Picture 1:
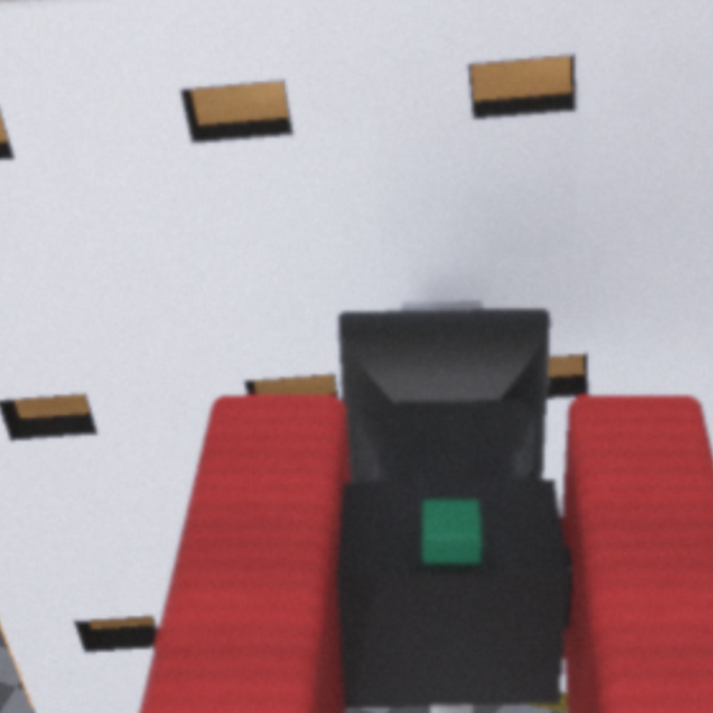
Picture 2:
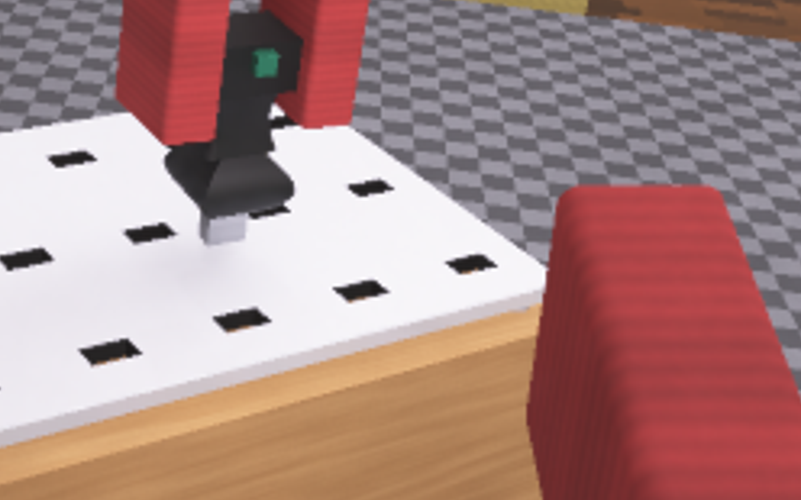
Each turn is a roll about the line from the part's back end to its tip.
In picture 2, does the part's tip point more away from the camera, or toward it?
away
